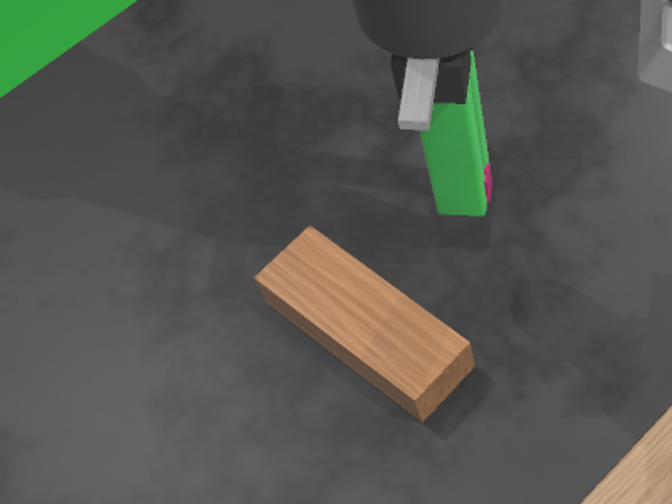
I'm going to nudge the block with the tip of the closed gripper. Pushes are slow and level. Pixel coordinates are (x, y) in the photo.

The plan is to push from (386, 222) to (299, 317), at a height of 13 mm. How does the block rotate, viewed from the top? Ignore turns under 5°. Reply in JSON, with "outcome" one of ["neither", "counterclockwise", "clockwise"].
{"outcome": "counterclockwise"}
